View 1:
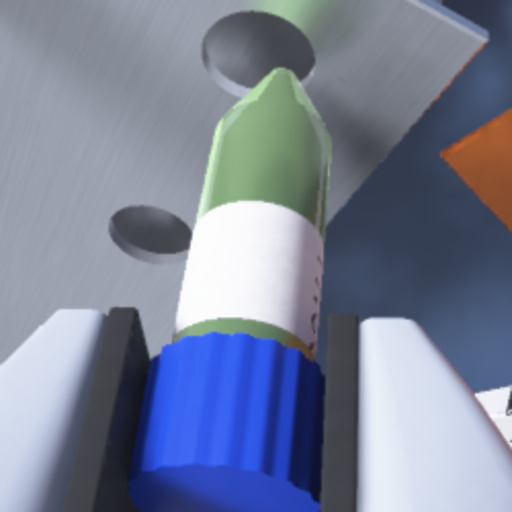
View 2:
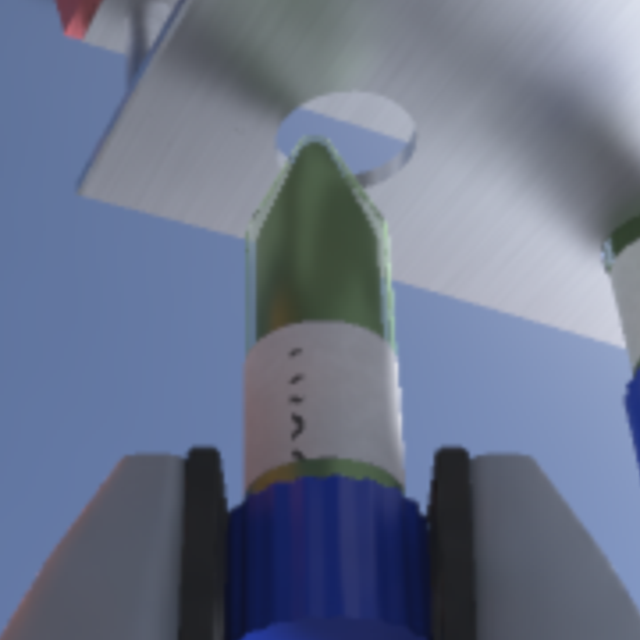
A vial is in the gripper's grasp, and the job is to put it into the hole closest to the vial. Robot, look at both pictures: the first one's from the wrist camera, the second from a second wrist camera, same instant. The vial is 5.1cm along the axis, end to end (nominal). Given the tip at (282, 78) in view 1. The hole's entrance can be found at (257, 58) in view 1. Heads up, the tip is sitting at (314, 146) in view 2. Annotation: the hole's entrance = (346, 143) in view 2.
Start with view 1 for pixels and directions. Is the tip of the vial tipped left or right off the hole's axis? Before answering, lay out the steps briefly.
Tip at (282, 78)
50 mm back along its center line: (224, 500)
If it were straight, that would be at (188, 495)
The difference has a component of 35.2 px right
At about 13.03 px/mm, that's 35.2 / 13.03 = 2.7 mm
Its tail end leans asin(2.7 / 50) = 3° that way, so its tip points left
Answer: left
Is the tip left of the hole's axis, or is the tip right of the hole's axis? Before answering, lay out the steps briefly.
Tip at (282, 78), hole at (257, 58)
Gap along the axis ≈ 1.6 mm
Pushed straight in, it lands at (284, 69)
Its miss has a component of 29.0 px right
Scale that way ≈ 8.84 px/mm
Offset = 29.0 / 8.84 = 3.3 mm
Answer: right
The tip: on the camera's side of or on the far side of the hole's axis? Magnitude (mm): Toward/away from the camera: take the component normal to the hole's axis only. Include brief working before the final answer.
View 1: tip at (282, 78), hole at (257, 58)
View 2: tip at (314, 146), hole at (346, 143)
Let g be the gap along the axis, d the offset away from view 1's camera, and s the offset to the right in view 1
s ≈ 3.3 mm
In view 1 it looks 1.5 mm out along the axis: 0.62 g + 0.78 d - 0.02 s = 1.5
In view 2 it looks -0.1 mm out along the axis: 0.71 g - 0.66 d - 0.23 s = -0.1
Solving: g = 1.6 mm, d = 0.7 mm
Answer: far side, 0.7 mm
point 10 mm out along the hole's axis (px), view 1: (241, 115)
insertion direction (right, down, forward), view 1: [0.12, -0.80, 0.58]
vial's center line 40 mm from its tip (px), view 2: (325, 534)
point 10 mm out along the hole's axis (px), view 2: (356, 224)
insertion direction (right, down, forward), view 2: [-0.08, -0.87, 0.49]
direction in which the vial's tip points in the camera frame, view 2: [-0.03, -0.87, 0.50]
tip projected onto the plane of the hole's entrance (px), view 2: (312, 133)
